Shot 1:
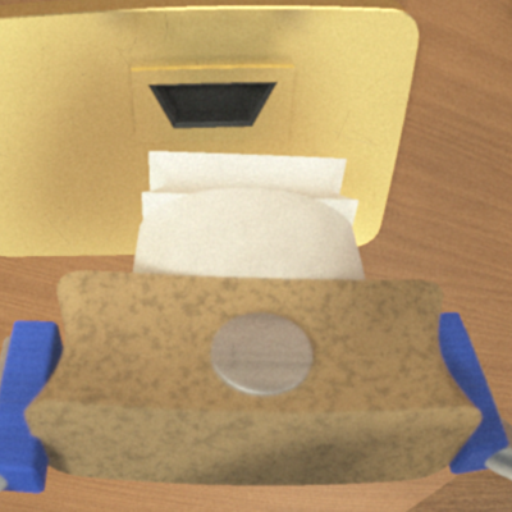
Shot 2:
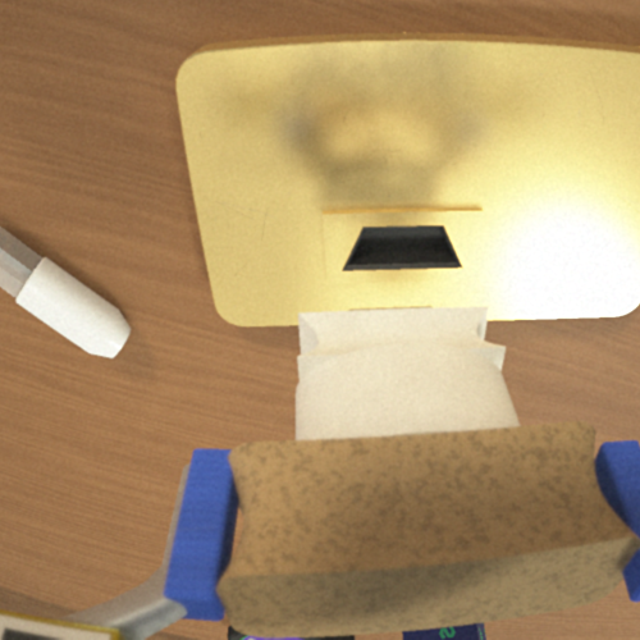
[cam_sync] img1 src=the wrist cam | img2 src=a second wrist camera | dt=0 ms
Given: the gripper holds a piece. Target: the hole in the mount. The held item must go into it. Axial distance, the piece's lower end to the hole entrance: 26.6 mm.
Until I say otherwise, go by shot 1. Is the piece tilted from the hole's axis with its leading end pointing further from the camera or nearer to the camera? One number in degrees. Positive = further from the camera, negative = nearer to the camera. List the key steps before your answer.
Leading end at [244, 173]
50 mm back along its center line: [254, 410]
If it were straight, that would be at [279, 410]
The difference has a component of 1.9 px nearer to the camera
At about 3.98 px/mm, that's 1.9 / 3.98 = 0.5 mm
Its back end leans asin(0.5 / 50) = 1° that way, so its leading end points further from the camera
Answer: +1
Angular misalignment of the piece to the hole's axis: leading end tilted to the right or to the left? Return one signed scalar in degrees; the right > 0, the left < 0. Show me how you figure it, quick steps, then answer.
Leading end at [244, 173]
50 mm back along its center line: [254, 410]
If it were straight, that would be at [279, 410]
The difference has a component of 24.6 px to the left
At about 8.03 px/mm, that's 24.6 / 8.03 = 3.1 mm
Its back end leans asin(3.1 / 50) = 4° that way, so its leading end points to the right
Answer: +4
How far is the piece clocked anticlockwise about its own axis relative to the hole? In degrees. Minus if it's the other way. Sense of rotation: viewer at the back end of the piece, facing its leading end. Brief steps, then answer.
Across its leading end, its midline runs from [185, 170] to [302, 175]
Matched to the hole, that would run from [185, 172] to [302, 173]
So it's rolled about 2° clockwise
Answer: -2
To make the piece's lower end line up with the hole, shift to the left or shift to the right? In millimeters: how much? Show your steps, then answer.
Leading end at [244, 173], hole at [213, 105]
Gap along the axis ≈ 26.6 mm
Pushed straight in, it lands at [232, 102]
Its miss has a component of 19.9 px to the right
Scale that way ≈ 4.51 px/mm
Offset = 19.9 / 4.51 = 4.4 mm
Answer: 4.4 mm left
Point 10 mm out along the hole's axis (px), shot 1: [215, 129]
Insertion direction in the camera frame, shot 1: [-0.02, -0.61, 0.79]
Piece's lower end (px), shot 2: [389, 324]
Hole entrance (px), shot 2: [403, 248]
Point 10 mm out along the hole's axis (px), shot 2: [406, 272]
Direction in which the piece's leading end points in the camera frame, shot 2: [-0.08, -0.61, 0.79]
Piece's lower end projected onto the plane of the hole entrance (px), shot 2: [383, 251]
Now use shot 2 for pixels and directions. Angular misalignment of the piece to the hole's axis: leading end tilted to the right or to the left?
Left
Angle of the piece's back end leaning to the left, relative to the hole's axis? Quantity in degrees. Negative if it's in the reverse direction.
-4
